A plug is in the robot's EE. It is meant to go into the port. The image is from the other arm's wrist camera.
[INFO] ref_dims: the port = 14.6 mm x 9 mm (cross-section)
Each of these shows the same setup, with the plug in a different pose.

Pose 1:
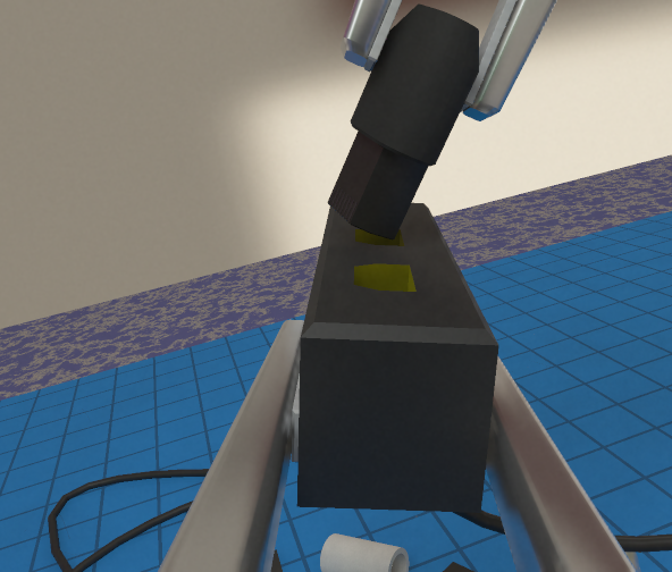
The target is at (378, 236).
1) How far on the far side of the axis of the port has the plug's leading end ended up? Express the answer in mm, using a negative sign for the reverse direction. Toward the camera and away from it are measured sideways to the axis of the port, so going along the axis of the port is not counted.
-5.7

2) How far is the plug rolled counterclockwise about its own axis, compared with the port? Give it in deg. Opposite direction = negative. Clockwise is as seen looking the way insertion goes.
+28

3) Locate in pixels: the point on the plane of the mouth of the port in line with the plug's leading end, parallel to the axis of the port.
(356, 241)

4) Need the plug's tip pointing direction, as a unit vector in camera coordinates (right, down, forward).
[-0.41, 0.87, 0.28]

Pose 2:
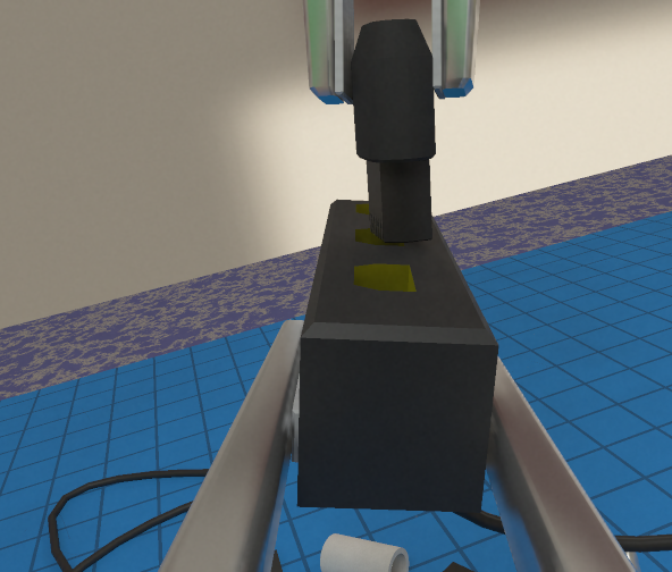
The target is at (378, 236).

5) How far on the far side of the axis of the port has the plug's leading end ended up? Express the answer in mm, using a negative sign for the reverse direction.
-1.6

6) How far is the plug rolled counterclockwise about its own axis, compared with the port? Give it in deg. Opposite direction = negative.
+13

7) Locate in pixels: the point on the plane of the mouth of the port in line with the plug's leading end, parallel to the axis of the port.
(398, 239)

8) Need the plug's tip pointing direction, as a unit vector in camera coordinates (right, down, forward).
[0.06, 0.96, 0.28]

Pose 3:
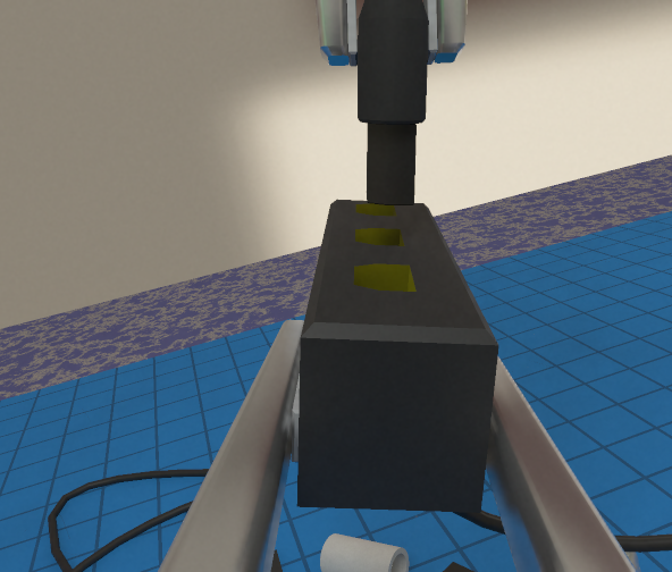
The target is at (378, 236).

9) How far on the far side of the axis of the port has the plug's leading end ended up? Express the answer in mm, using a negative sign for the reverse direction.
+1.7

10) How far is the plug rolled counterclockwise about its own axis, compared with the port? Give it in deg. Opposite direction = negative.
0

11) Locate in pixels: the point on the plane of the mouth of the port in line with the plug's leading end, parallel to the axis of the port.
(387, 234)

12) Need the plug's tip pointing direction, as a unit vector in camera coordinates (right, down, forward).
[-0.01, 0.96, 0.29]

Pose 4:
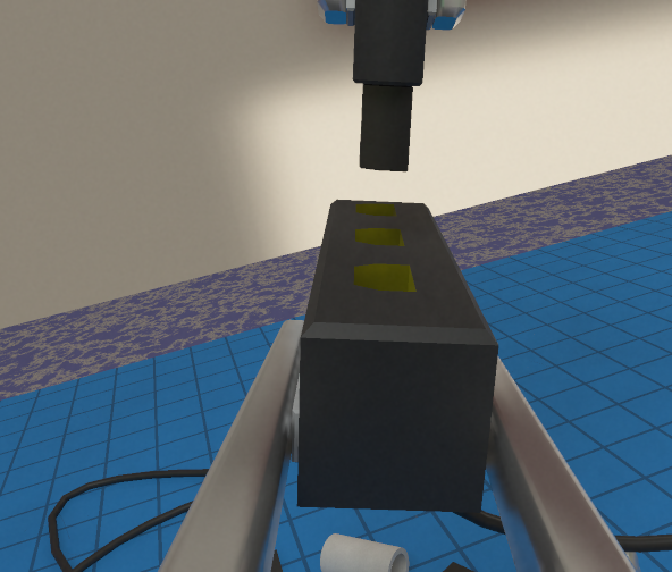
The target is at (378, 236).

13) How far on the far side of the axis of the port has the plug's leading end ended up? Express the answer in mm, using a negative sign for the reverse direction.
0.0

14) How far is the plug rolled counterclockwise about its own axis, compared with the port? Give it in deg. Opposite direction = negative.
0

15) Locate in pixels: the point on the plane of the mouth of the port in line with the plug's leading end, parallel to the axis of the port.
(378, 236)

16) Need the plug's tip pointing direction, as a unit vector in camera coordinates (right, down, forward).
[-0.05, 0.96, 0.29]

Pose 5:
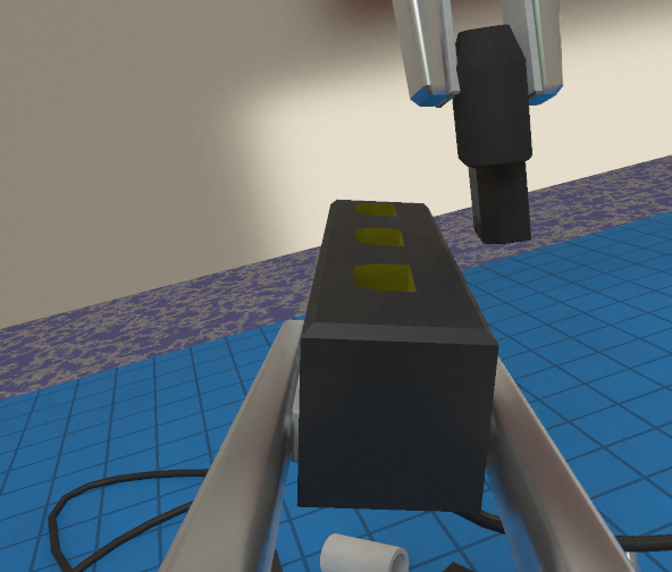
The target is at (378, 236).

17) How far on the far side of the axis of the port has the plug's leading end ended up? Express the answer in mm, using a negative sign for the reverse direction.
+3.3

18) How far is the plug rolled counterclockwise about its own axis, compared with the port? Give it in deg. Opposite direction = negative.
0

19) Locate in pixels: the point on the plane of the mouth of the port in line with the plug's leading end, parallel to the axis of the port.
(500, 241)

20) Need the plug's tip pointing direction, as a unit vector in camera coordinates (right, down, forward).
[0.14, 0.95, 0.29]

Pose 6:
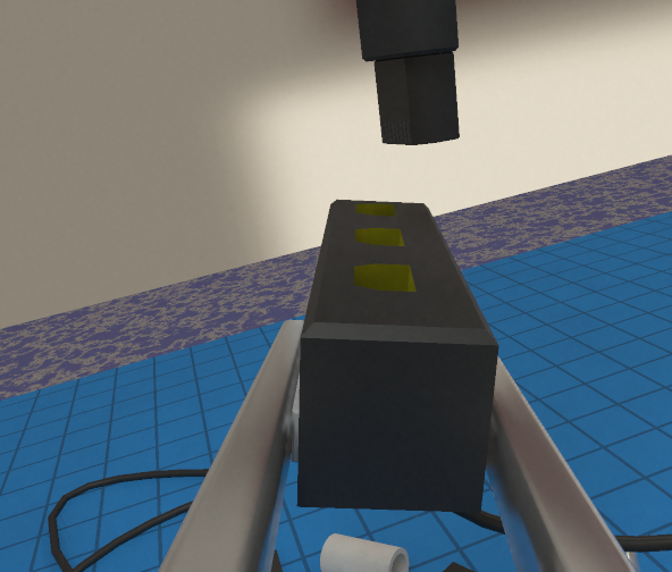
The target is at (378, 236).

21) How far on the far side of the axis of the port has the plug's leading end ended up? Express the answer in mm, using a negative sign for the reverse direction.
-2.5

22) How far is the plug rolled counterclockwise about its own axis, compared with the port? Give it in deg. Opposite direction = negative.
+30

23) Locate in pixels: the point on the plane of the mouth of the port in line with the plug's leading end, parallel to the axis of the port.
(410, 240)

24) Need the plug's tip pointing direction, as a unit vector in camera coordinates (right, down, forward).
[0.11, 0.95, 0.30]

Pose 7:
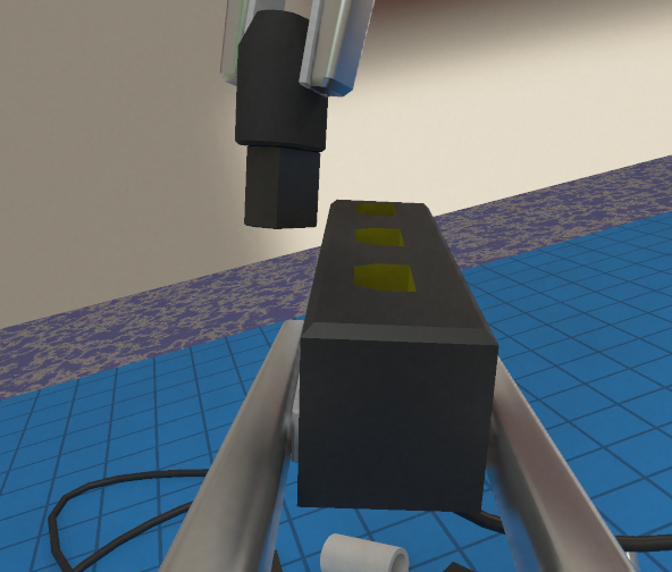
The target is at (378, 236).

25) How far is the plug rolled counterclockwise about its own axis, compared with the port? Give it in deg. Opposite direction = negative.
-27

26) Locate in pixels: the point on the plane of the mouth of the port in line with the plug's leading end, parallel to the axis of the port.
(278, 232)

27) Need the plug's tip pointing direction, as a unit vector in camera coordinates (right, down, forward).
[-0.06, 0.99, 0.14]

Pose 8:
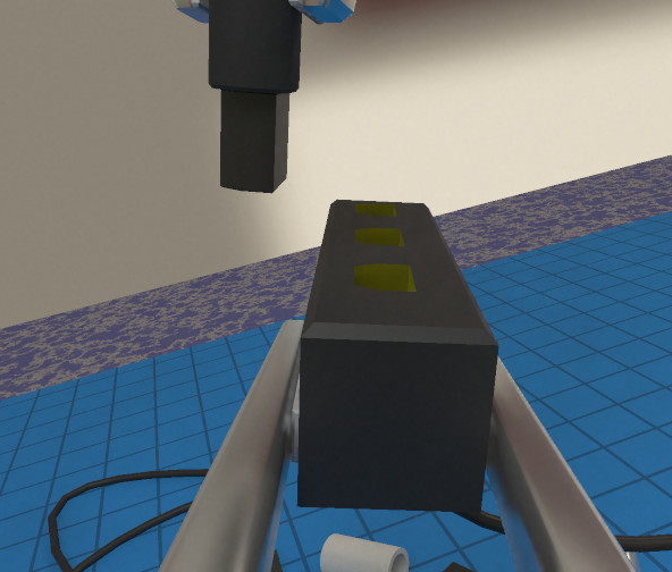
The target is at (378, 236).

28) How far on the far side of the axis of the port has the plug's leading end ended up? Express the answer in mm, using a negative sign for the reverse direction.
-17.7

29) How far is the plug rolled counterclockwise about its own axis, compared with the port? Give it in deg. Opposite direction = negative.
-2

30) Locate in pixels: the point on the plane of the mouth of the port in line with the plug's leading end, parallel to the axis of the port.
(253, 256)

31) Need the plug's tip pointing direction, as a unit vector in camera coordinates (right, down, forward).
[-0.07, 0.95, 0.30]
